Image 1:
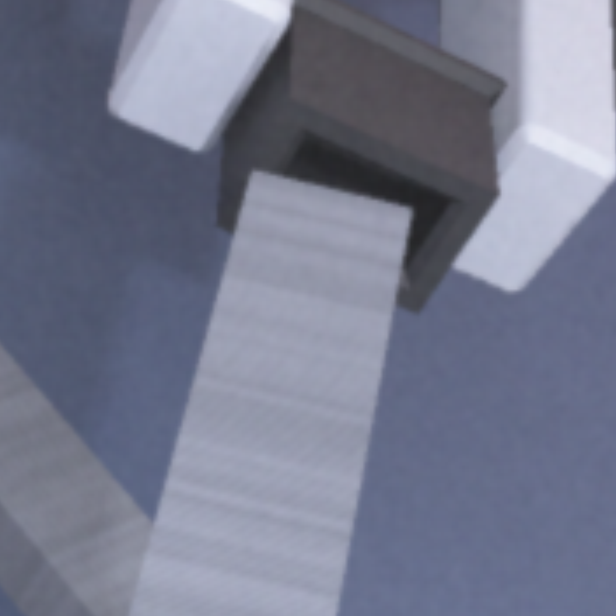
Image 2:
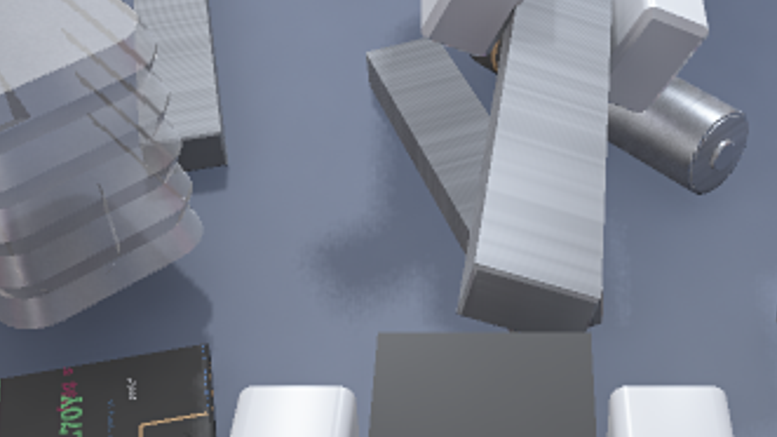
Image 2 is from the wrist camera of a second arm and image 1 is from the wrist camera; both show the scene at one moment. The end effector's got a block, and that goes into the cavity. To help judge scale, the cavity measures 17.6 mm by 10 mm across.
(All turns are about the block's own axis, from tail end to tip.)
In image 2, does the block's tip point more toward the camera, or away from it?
toward
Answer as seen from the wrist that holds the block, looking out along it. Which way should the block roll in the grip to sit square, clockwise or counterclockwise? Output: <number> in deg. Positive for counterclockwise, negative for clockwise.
9
